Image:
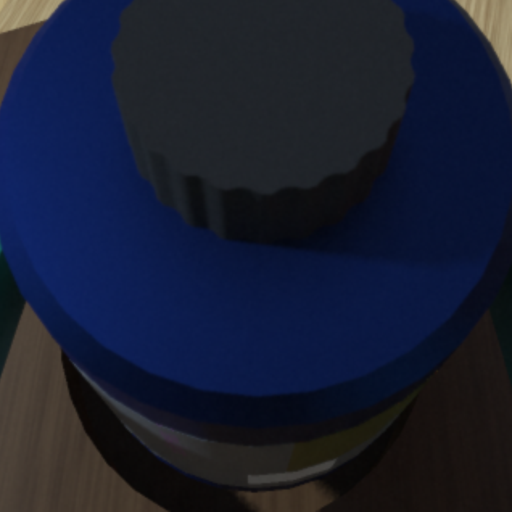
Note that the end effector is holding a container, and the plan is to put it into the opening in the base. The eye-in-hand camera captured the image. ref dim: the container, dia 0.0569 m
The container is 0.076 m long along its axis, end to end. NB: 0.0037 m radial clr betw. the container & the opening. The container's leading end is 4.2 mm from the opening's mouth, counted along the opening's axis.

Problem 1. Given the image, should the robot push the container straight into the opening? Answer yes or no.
Yes. It's lined up and straight, so slide it straight in.
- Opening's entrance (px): x=246, y=292
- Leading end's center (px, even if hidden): x=258, y=285
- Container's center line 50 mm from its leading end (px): x=260, y=161
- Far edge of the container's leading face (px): x=257, y=141
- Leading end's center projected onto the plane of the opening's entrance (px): x=258, y=292
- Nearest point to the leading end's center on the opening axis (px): x=246, y=285
